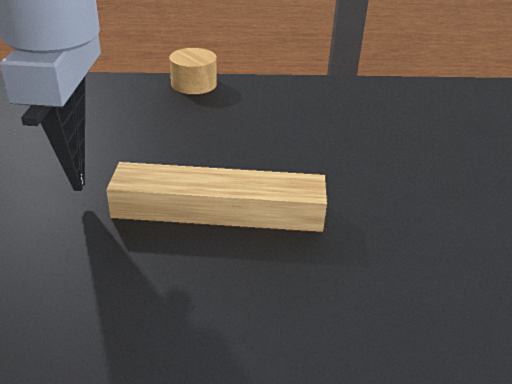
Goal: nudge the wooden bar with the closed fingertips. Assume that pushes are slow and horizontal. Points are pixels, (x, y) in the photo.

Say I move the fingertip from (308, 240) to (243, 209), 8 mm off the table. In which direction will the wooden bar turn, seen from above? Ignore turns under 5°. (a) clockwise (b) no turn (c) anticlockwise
c
